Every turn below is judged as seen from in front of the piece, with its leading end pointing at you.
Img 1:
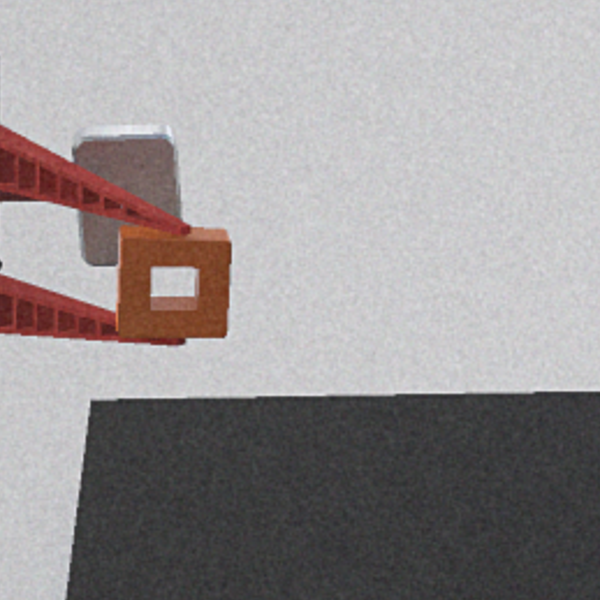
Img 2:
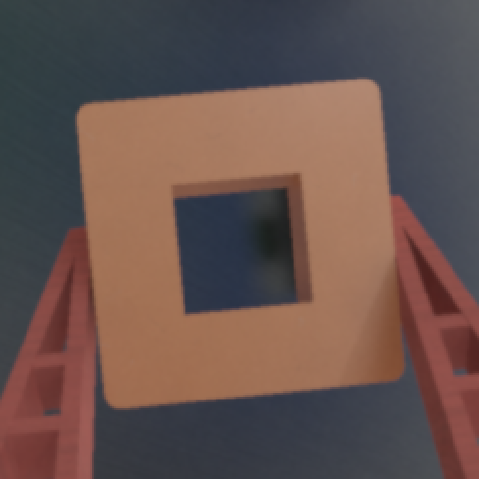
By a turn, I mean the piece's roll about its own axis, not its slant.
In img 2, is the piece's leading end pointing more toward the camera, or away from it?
Away
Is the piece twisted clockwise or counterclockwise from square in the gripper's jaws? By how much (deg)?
0 deg
